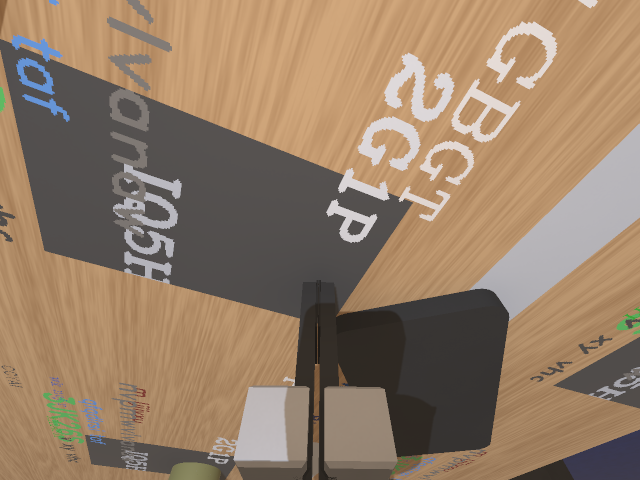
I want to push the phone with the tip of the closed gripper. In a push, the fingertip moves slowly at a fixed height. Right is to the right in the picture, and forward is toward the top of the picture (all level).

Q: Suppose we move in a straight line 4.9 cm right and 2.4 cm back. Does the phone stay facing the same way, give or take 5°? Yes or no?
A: No

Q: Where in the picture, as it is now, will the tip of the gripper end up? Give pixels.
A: (424, 335)

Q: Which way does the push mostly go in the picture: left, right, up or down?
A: right

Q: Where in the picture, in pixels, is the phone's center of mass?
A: (424, 396)
